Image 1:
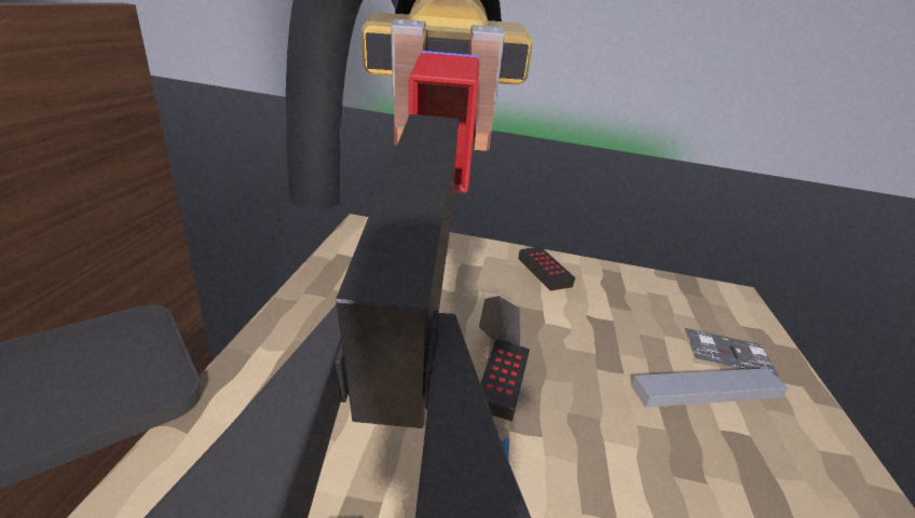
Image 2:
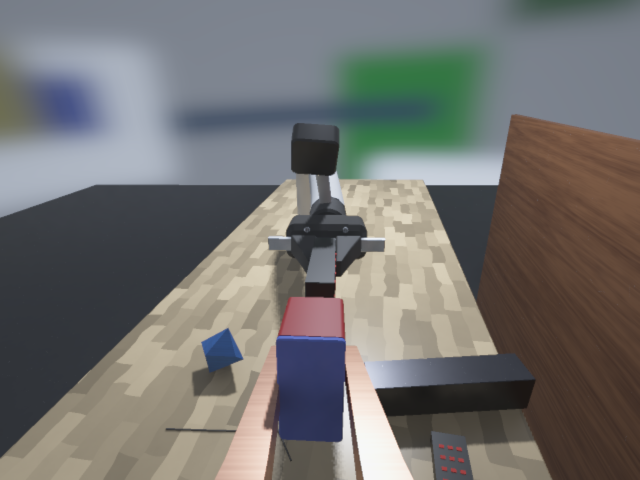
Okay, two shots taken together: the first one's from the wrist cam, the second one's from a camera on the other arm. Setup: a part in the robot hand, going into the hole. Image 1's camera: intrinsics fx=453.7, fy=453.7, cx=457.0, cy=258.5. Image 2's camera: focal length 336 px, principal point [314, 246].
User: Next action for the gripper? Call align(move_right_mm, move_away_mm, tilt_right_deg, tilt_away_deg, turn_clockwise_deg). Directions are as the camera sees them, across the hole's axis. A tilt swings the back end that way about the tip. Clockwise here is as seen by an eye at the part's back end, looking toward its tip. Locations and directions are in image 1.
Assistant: align(0.7, 0.5, 0, 0, 0)
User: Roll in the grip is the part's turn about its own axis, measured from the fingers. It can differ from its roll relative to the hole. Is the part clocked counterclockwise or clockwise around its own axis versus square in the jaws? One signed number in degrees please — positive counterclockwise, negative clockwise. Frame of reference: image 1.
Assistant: 0
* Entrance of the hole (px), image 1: [440, 139]
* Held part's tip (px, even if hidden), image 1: [432, 168]
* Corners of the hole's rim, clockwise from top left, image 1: [417, 84], [468, 89], [460, 186], [415, 182]
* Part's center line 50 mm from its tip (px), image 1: [410, 263]
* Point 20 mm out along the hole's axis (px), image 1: [435, 163]
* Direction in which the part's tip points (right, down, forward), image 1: [0.06, -0.62, 0.79]
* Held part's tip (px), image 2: [319, 313]
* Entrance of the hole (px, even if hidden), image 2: [315, 341]
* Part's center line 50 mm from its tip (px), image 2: [323, 276]
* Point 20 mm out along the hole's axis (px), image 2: [317, 319]
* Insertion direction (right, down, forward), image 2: [-0.06, 0.30, -0.95]
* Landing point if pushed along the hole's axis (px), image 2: [317, 340]
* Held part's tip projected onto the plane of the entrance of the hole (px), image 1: [438, 137]
